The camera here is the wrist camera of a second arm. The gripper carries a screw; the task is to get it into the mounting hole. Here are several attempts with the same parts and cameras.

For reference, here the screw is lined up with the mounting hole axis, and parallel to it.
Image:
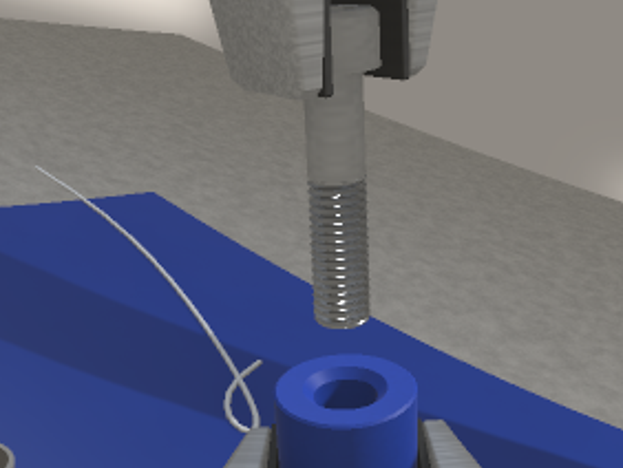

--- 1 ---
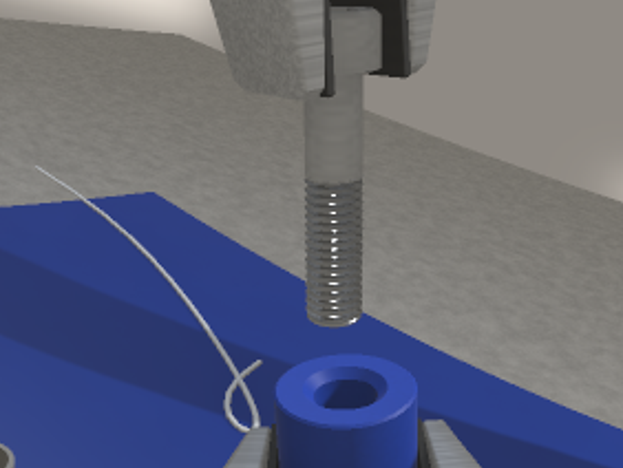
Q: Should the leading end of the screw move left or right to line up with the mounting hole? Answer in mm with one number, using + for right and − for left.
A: 1

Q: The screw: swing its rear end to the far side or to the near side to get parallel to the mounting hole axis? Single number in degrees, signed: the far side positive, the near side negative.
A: 0
